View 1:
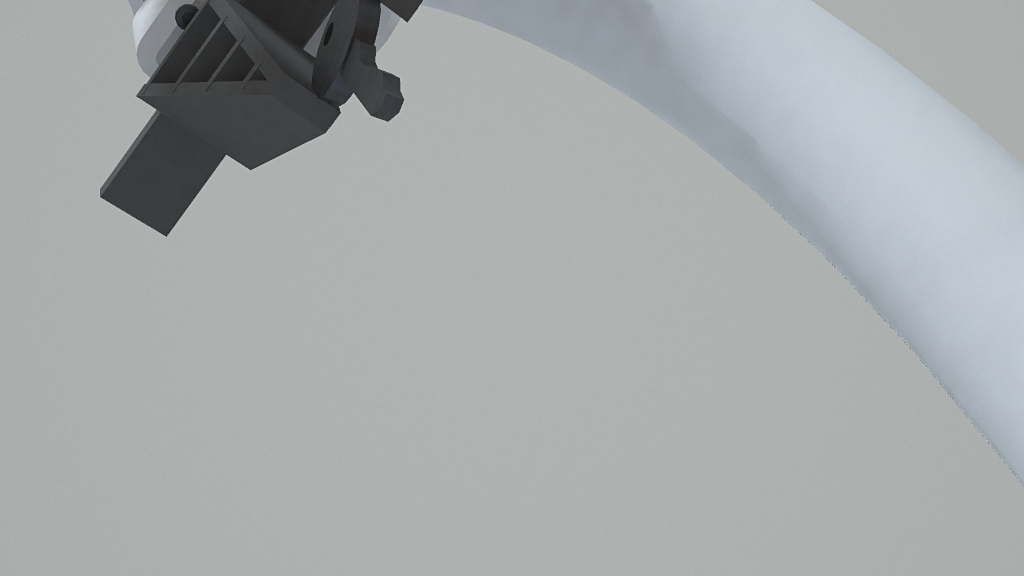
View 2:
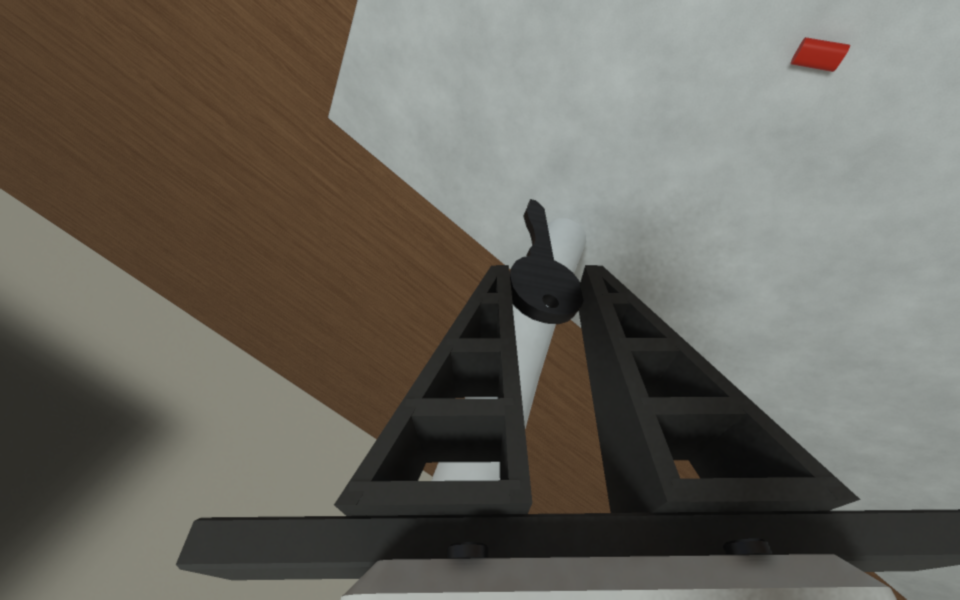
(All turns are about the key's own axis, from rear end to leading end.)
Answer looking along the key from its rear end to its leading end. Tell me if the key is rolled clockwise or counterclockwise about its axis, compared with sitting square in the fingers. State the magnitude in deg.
Clockwise, 15 degrees
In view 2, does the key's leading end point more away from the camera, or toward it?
Away
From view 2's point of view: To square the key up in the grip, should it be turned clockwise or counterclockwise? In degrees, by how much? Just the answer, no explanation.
Counterclockwise, 15 degrees
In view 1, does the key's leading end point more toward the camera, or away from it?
Toward
